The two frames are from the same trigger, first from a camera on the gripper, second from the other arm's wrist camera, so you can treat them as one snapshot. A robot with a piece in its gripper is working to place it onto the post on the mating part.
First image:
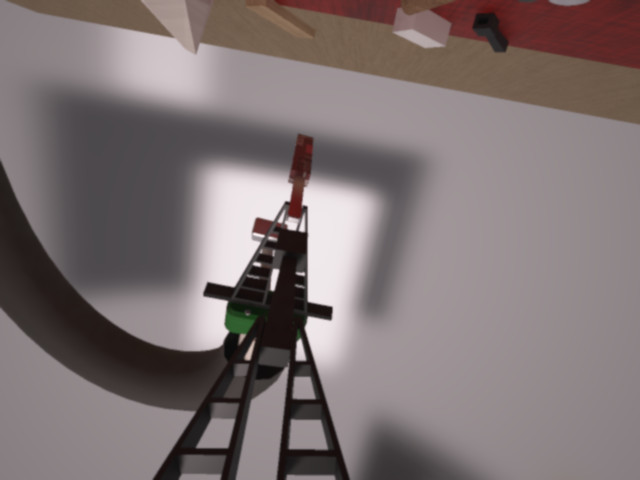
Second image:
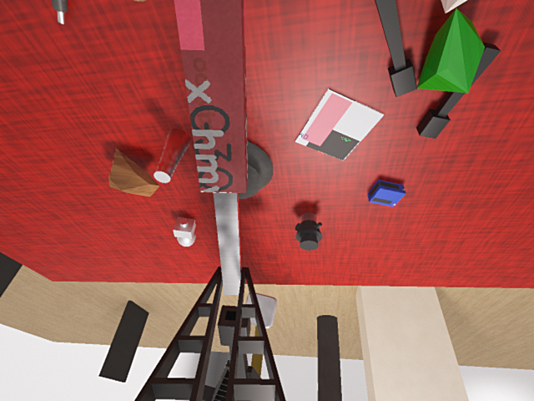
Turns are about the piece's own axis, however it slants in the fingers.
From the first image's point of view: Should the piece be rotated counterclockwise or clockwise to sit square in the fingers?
Counterclockwise

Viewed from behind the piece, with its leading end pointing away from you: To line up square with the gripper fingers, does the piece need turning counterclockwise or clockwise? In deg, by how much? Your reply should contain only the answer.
9° counterclockwise

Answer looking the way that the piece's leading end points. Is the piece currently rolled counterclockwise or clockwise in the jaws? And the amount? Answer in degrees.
9° clockwise
